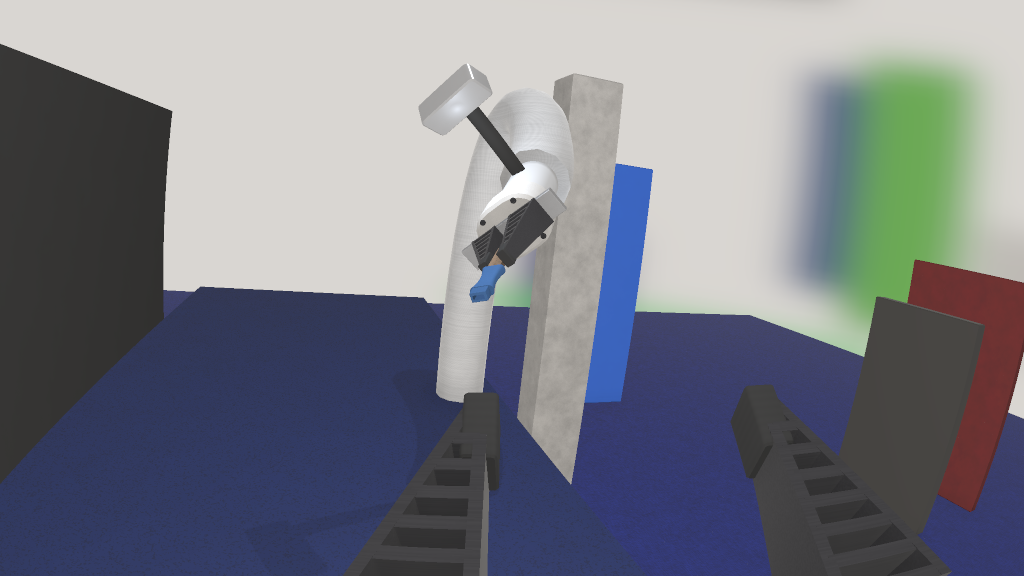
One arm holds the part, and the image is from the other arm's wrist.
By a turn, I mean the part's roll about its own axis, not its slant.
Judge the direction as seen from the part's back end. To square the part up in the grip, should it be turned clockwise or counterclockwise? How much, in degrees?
23.1 deg clockwise
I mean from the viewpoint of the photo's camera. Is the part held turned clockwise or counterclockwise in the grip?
clockwise
